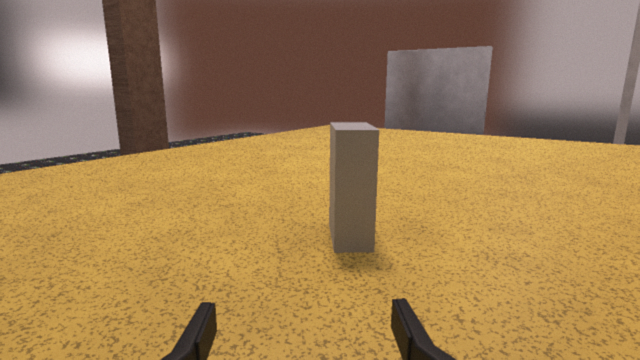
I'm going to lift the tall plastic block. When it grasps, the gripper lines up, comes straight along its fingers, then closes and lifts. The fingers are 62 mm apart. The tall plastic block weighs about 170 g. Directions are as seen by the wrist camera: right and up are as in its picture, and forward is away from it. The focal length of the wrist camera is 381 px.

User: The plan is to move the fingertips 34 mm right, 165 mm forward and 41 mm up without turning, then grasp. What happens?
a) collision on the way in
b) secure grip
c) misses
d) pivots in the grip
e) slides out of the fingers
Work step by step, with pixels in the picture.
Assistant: Open fingertips: [317, 188] and [395, 188]
Their height above the table: 49 mm
Way in: clear.
The fingers overlap it by 11 mm from their tips.
Width at the pads: 31 mm
Once gripped, the pads press on it head-on.
Weight: about 170 g
Center of mass: [351, 183]
The pads can hold that.
Answer: b

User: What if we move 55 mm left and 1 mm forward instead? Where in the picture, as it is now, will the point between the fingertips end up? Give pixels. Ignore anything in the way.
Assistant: [152, 313]
